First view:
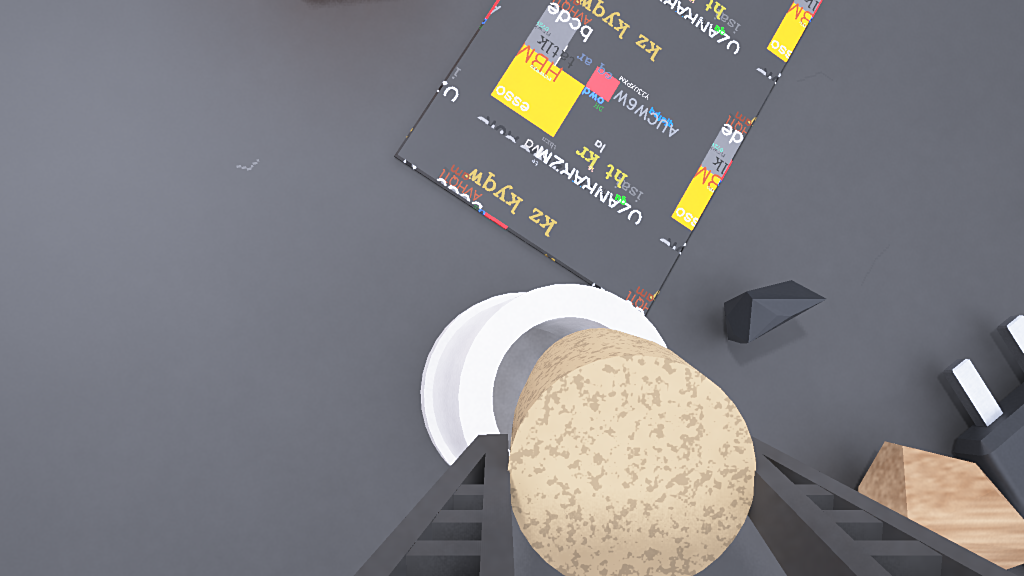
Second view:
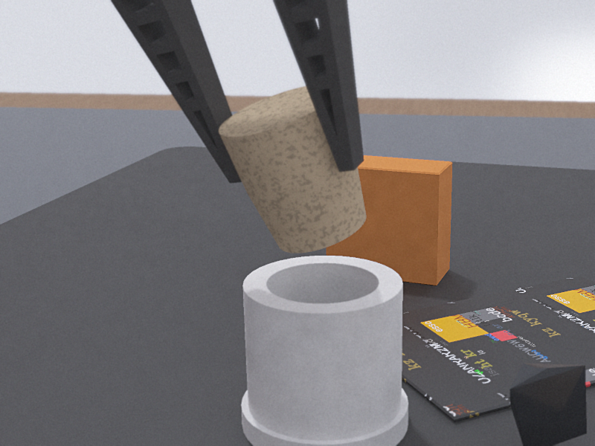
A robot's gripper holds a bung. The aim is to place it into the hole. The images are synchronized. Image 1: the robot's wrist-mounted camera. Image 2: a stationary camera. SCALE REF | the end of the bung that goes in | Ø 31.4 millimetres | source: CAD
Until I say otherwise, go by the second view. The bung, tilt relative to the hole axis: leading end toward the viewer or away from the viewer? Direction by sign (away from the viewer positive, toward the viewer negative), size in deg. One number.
6
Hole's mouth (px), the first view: (572, 398)
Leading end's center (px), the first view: (598, 399)
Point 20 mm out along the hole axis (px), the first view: (606, 401)
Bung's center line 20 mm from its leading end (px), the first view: (614, 436)
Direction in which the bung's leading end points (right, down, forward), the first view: [0.00, -0.15, 0.99]
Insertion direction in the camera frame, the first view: [-0.21, 0.10, 0.97]
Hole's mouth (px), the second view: (322, 282)
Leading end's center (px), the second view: (322, 229)
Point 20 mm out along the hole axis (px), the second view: (321, 214)
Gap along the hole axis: 15.7 mm
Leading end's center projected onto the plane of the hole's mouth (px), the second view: (322, 281)
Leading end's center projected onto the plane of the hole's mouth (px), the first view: (571, 397)
